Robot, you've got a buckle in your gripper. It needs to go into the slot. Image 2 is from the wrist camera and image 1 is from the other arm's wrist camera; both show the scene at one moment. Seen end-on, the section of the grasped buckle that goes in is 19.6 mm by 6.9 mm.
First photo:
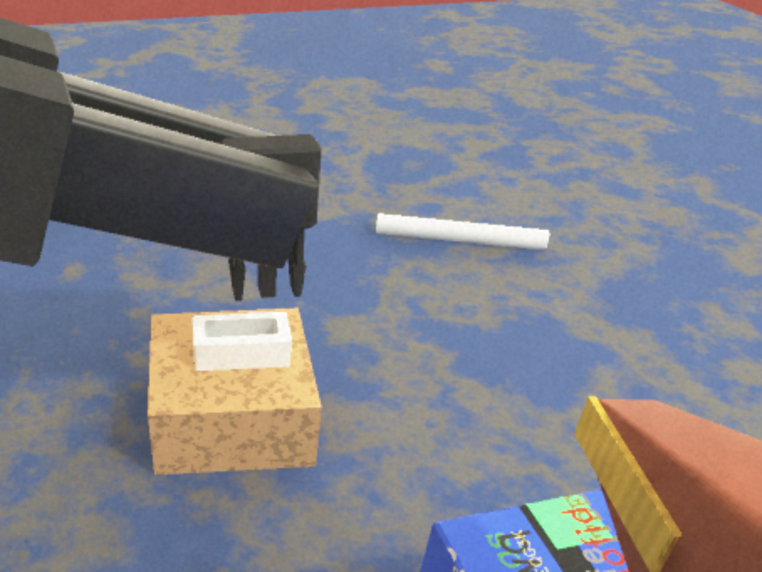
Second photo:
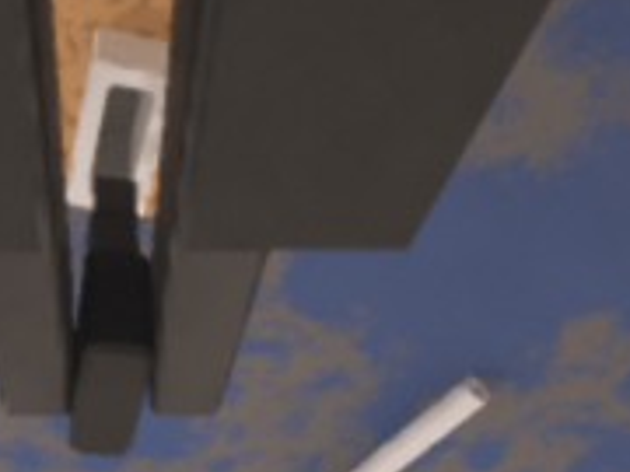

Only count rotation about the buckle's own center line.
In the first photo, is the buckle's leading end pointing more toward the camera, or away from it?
away

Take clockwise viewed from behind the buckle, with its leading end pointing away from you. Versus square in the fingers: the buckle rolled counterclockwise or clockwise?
clockwise

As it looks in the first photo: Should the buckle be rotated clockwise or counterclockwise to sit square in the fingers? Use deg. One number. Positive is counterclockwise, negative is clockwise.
8
